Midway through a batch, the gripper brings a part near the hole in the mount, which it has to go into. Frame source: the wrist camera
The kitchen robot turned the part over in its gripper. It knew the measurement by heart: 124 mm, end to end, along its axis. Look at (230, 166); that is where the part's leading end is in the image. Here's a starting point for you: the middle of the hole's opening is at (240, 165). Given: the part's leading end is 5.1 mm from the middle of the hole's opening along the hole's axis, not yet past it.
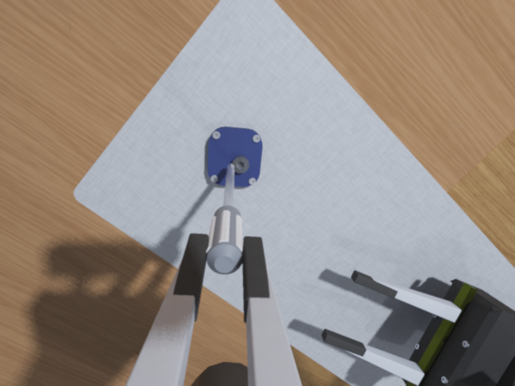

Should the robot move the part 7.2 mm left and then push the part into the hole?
Not yet. That move goes the wrong way. Shift the part 7.2 mm right. Then slide it straight in.
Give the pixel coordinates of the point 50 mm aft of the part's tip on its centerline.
(229, 191)
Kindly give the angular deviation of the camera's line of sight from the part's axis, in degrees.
16°
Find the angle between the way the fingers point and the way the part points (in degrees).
0°
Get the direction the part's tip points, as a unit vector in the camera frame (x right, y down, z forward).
[-0.06, -0.36, 0.93]
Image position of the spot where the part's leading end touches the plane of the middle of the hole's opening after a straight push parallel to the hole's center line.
(231, 164)
